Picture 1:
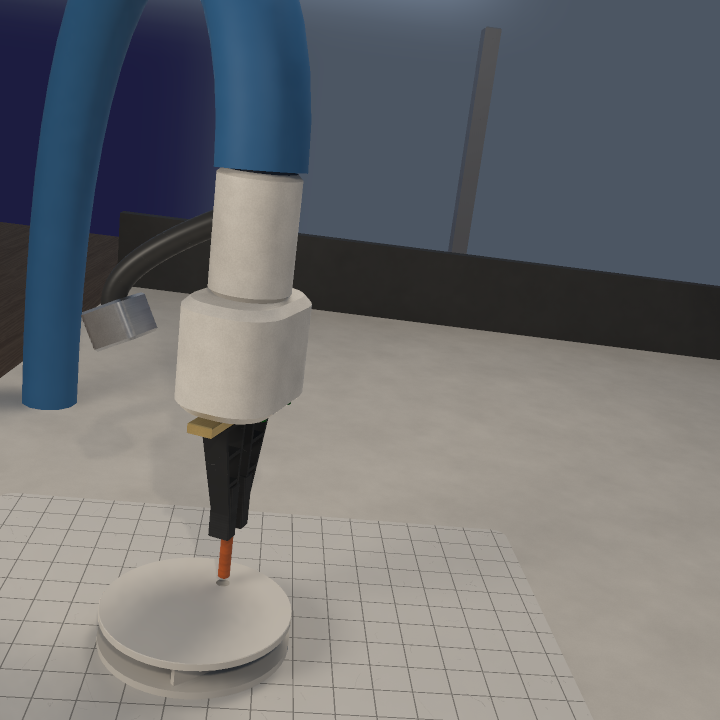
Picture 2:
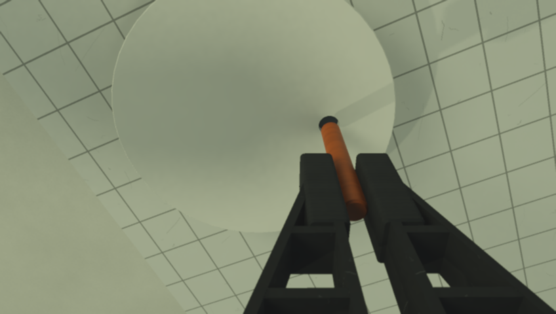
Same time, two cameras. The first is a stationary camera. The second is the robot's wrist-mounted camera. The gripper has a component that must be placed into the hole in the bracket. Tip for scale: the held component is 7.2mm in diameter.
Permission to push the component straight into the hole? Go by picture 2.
Yes. It's lined up and straight, so guide it straight in.
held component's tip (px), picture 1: (223, 576)
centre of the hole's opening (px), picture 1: (222, 582)
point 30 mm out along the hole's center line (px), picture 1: (226, 538)
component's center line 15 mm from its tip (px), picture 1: (225, 554)
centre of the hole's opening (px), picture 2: (329, 125)
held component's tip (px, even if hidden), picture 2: (330, 130)
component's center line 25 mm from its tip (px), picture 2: (339, 161)
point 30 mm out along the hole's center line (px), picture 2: (339, 161)
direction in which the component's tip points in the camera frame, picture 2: [0.00, -0.46, 0.89]
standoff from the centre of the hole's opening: 5 mm
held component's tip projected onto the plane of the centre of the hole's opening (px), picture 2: (328, 125)
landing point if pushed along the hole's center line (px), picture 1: (223, 582)
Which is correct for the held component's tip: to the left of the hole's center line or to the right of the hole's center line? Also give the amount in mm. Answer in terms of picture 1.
0 mm
